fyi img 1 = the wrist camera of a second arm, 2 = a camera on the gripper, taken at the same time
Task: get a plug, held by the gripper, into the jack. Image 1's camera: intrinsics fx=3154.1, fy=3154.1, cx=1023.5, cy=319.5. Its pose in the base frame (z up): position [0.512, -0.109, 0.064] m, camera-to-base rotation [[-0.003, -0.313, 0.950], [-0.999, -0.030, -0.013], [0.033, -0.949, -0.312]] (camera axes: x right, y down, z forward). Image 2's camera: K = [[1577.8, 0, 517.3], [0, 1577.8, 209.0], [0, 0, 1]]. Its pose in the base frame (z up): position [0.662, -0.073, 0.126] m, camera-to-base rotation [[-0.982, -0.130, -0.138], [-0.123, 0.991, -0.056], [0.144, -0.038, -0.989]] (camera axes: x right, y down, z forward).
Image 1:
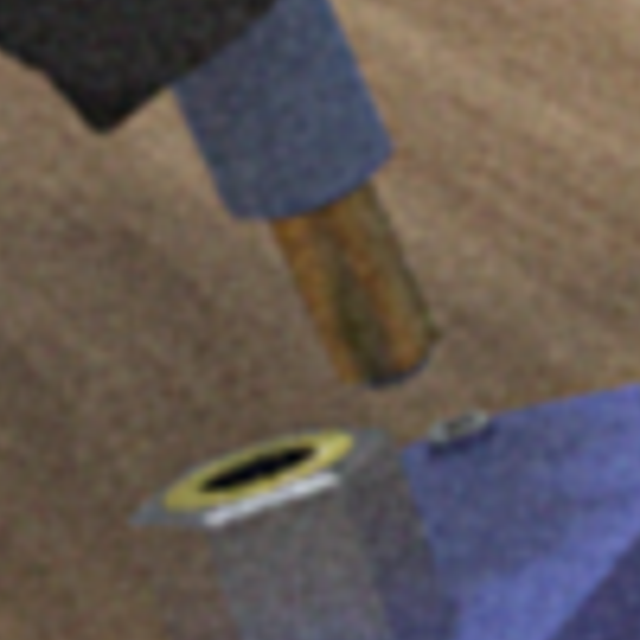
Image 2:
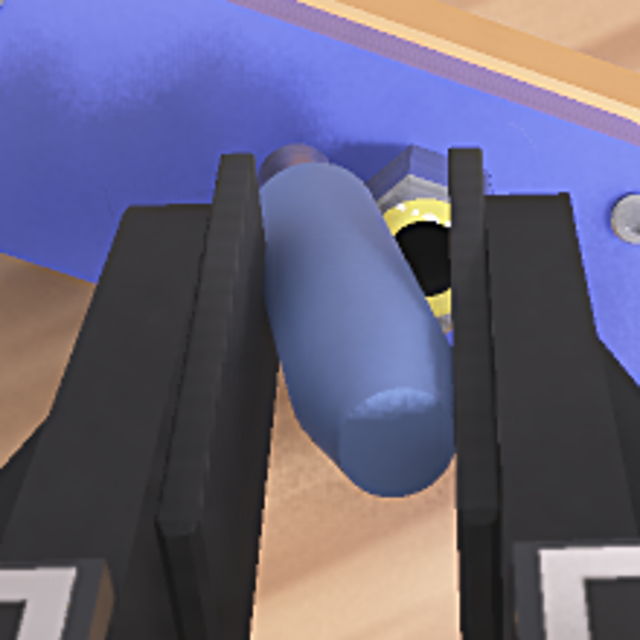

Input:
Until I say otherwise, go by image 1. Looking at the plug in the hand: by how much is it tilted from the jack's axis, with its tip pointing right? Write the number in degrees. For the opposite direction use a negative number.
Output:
5
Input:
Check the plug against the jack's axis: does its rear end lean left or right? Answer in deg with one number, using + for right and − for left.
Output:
-5
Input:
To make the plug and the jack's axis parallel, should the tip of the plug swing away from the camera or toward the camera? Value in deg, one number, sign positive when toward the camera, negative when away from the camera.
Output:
11
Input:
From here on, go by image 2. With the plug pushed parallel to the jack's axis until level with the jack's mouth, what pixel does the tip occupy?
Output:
(296, 174)
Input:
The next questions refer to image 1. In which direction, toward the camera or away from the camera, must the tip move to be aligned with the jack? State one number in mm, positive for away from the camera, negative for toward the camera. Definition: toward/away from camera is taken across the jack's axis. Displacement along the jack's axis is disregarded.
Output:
-8.3
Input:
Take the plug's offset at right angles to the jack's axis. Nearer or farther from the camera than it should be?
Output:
farther
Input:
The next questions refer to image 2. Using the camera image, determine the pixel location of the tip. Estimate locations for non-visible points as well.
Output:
(295, 177)
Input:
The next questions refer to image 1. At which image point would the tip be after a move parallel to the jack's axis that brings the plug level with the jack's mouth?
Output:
(400, 384)
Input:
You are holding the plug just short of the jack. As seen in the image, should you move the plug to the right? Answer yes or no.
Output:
No
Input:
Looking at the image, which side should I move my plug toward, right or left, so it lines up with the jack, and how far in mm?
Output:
Left, 7.7 mm
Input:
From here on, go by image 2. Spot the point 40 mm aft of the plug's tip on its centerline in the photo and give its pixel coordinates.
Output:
(385, 410)
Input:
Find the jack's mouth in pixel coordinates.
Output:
(425, 258)
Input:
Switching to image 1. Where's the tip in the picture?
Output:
(395, 368)
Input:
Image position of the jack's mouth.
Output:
(258, 470)
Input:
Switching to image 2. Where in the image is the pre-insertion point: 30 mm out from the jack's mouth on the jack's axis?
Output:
(418, 407)
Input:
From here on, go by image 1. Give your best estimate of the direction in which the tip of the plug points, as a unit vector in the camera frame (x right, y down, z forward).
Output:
[0.29, 0.85, 0.44]
